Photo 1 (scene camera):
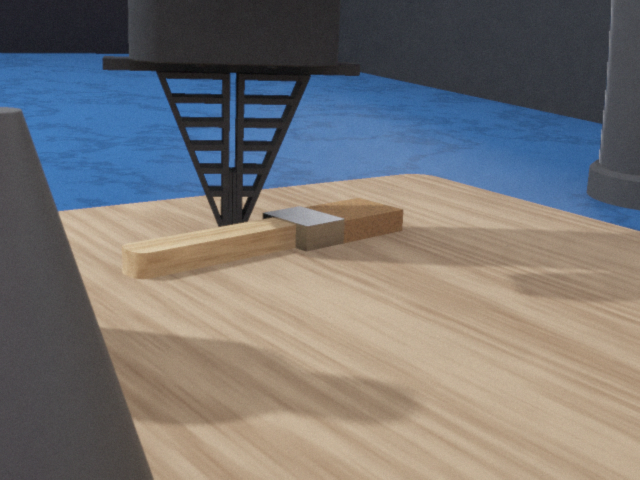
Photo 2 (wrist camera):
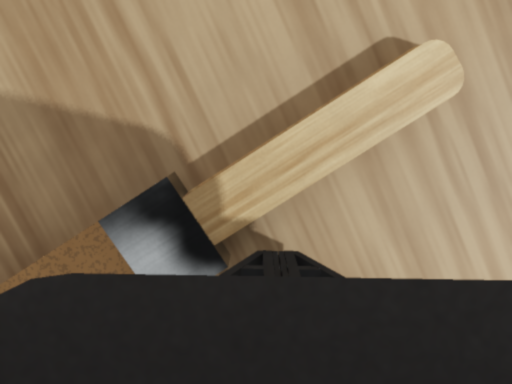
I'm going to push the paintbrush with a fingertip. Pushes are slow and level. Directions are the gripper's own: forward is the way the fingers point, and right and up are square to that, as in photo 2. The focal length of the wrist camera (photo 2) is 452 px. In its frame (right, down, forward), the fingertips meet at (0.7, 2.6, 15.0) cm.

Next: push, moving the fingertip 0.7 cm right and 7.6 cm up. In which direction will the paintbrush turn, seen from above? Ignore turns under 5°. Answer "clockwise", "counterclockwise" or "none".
counterclockwise
